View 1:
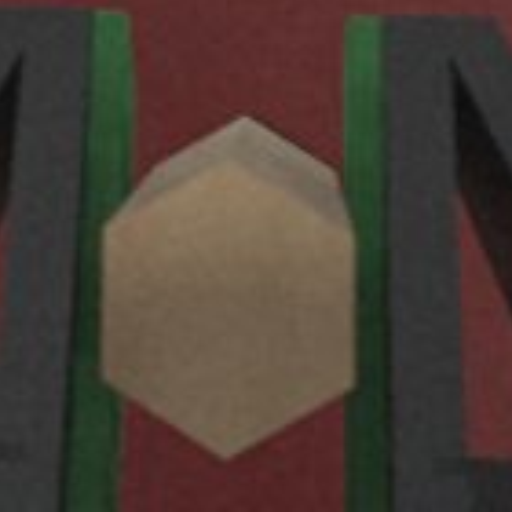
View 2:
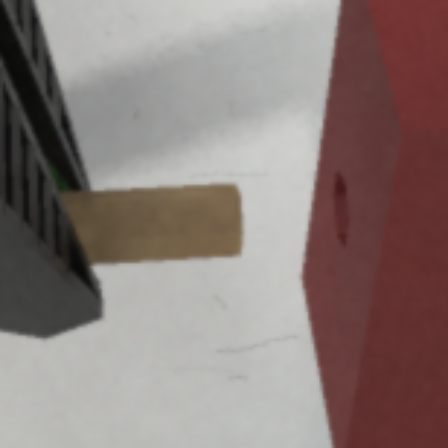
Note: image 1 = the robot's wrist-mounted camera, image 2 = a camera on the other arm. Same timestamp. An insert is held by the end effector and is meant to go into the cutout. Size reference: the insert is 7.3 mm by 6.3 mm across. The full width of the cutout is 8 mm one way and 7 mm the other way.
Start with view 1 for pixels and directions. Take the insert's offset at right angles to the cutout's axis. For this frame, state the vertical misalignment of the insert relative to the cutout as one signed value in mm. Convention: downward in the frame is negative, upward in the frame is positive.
+1 mm

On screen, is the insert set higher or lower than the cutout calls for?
higher
